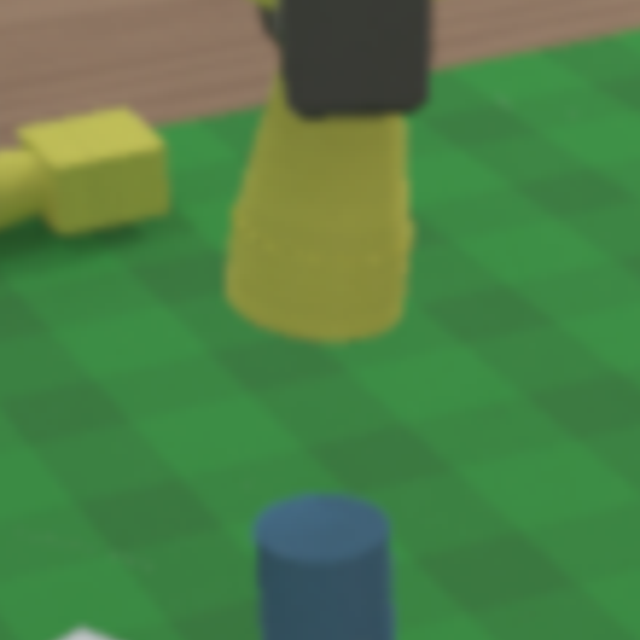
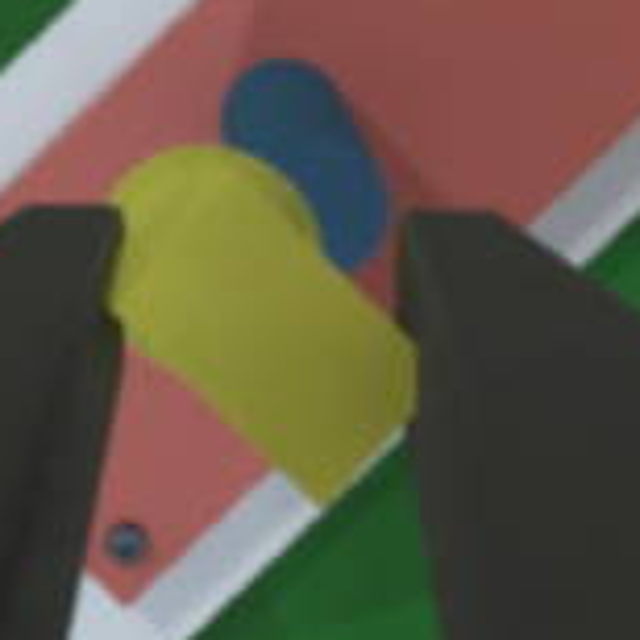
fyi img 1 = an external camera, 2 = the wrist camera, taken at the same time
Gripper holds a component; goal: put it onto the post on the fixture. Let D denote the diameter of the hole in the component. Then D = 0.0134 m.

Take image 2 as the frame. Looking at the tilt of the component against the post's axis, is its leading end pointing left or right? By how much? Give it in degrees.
Left, 3 degrees
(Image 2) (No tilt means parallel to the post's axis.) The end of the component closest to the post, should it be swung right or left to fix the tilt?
It should be swung right.
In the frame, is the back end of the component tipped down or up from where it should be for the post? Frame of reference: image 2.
up
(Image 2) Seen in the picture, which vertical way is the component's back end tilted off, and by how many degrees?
Up, 9°
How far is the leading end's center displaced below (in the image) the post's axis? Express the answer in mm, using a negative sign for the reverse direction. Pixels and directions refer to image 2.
-1.6
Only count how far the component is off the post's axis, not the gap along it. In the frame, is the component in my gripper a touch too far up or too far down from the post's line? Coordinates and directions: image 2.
up
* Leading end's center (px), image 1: (313, 300)
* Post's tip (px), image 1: (321, 527)
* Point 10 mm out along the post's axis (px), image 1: (315, 432)
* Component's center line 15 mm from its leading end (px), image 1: (329, 160)
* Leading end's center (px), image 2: (201, 251)
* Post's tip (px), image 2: (316, 210)
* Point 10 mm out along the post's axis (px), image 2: (327, 240)
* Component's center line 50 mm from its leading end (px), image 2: (279, 342)
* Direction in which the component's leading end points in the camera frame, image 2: [-0.13, -0.04, 0.99]
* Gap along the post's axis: 18.6 mm
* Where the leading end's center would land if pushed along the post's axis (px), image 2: (191, 195)
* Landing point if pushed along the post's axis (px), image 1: (323, 471)
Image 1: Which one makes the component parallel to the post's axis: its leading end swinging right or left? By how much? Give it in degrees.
Right, 9 degrees
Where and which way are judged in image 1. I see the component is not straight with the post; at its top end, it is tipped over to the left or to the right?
It is tipped to the right.
